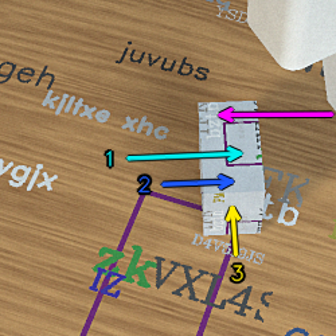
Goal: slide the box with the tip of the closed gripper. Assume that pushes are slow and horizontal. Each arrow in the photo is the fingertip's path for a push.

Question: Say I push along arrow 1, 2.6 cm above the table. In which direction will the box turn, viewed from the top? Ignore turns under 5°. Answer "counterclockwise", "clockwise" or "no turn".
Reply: clockwise
